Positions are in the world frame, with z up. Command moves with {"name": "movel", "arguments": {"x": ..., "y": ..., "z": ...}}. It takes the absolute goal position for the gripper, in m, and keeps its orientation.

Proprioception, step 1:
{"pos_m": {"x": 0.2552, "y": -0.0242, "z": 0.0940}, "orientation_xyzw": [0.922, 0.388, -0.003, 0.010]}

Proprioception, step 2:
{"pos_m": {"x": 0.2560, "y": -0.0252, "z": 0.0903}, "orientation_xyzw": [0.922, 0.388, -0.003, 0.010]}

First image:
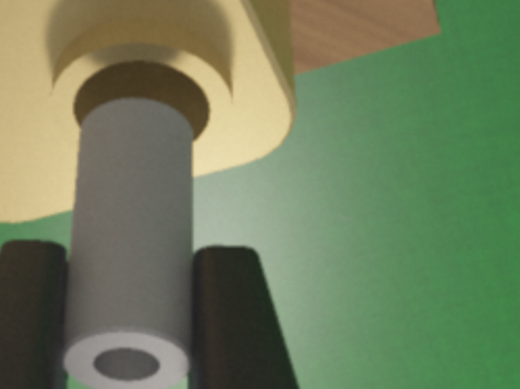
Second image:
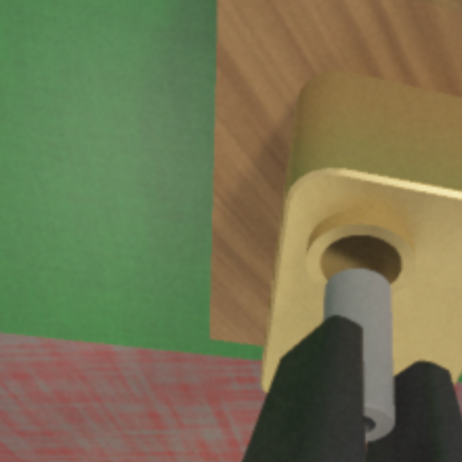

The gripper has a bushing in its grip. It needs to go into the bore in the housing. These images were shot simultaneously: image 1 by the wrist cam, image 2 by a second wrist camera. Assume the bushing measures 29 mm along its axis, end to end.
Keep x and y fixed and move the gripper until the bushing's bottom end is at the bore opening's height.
{"name": "movel", "arguments": {"x": 0.2560, "y": -0.0252, "z": 0.0848}}
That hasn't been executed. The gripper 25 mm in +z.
{"name": "movel", "arguments": {"x": 0.2560, "y": -0.0252, "z": 0.1153}}
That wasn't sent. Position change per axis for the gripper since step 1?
{"x": 0.0008, "y": -0.0010, "z": -0.0037}
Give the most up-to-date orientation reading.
[0.922, 0.388, -0.003, 0.010]
